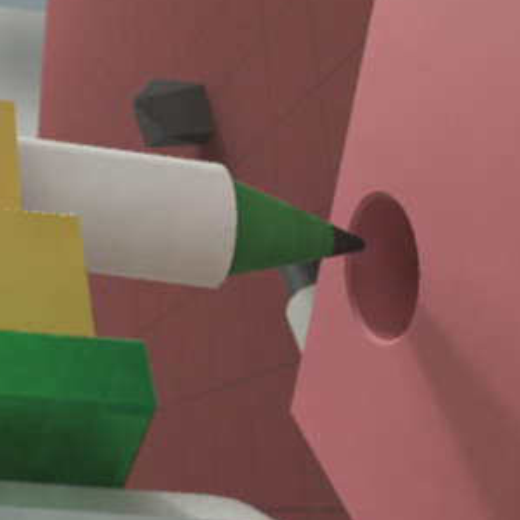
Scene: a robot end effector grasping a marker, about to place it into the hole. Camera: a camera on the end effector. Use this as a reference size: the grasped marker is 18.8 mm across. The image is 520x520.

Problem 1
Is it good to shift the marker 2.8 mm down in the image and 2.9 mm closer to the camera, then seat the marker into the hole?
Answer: Yes. It's already straight, so go ahead.
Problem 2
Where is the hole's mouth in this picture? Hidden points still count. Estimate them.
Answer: (378,265)
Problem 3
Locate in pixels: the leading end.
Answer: (362,244)
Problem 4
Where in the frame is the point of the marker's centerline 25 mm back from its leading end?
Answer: (208,224)
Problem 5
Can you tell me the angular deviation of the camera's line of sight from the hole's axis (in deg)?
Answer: 62.2
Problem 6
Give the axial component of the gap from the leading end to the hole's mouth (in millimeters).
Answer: 1.2
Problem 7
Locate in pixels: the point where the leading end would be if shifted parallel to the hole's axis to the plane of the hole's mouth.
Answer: (369,245)
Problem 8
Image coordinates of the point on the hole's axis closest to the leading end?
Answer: (371,264)
